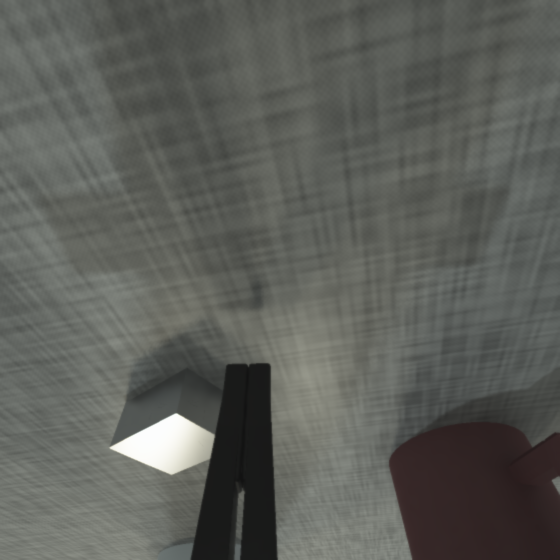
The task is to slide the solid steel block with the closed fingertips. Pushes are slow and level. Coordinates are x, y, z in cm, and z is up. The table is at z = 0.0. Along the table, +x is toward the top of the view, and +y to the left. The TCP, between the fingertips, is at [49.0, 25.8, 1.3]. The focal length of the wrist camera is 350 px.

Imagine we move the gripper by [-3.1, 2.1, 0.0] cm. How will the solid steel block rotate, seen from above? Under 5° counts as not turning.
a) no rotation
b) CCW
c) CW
a

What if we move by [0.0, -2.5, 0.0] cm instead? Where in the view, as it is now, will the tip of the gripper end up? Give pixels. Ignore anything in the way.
[326, 369]

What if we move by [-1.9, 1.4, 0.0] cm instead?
[212, 403]
